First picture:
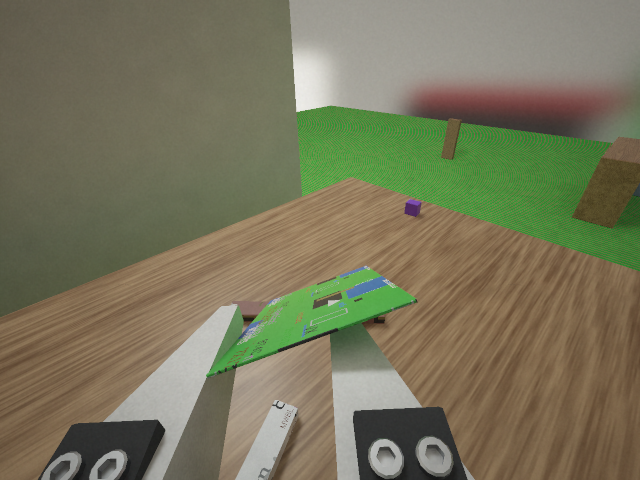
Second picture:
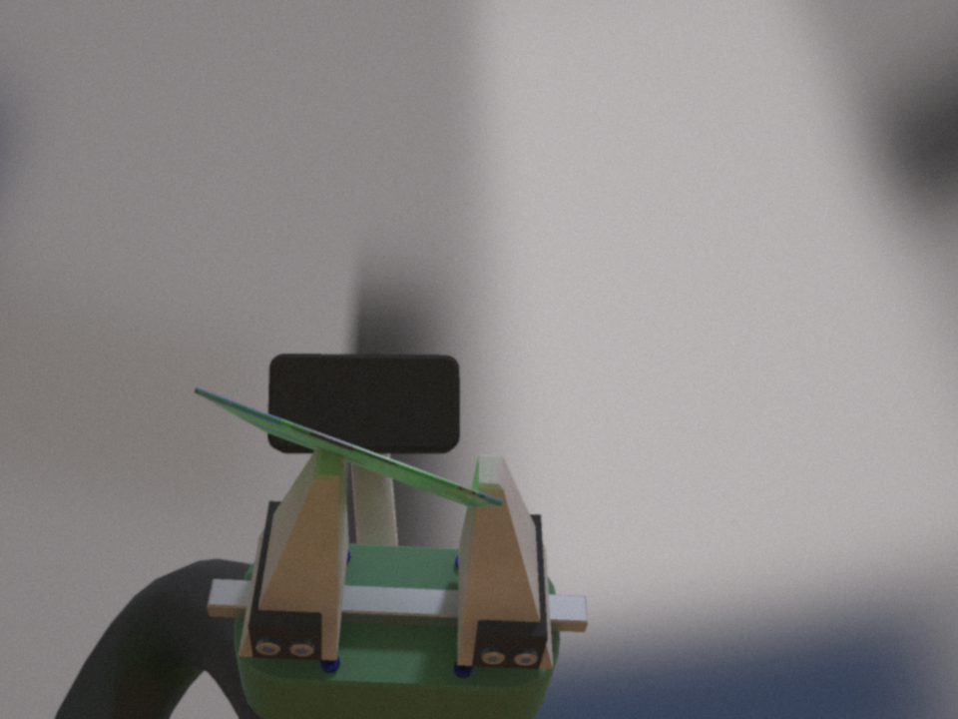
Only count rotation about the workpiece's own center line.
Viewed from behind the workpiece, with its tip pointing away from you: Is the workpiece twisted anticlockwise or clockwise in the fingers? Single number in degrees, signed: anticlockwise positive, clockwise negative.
17
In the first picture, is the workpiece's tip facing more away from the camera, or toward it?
Away
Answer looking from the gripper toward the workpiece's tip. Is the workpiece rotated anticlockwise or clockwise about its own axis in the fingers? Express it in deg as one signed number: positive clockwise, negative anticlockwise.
-17
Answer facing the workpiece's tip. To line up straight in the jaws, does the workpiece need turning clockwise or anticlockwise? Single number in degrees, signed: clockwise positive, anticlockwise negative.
-17
